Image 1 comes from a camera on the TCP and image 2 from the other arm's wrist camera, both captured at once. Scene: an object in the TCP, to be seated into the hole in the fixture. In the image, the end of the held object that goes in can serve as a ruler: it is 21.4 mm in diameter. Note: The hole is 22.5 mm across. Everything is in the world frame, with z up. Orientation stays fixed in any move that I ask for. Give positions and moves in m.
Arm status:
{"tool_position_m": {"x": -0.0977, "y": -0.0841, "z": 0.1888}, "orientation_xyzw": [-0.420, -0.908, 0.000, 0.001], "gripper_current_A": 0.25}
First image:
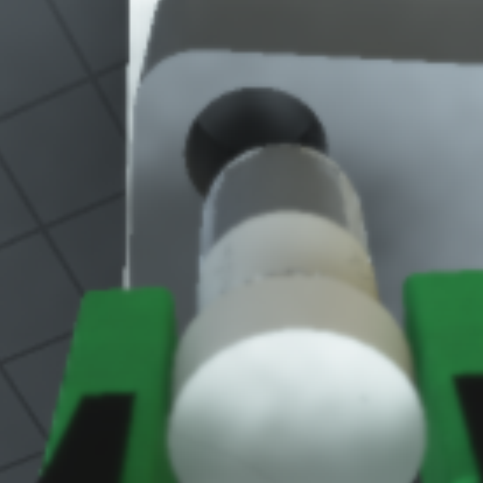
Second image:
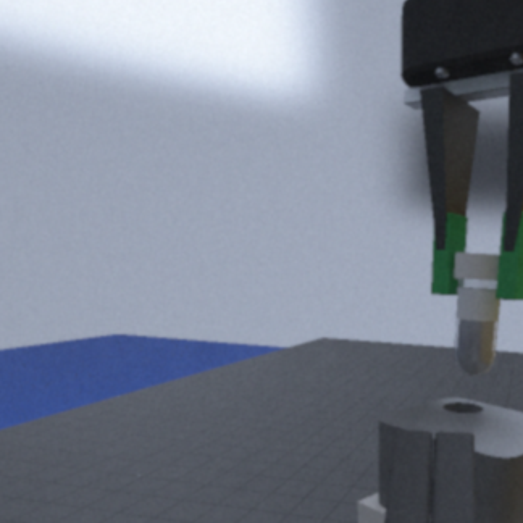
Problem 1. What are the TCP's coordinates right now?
{"x": -0.0977, "y": -0.0841, "z": 0.1888}
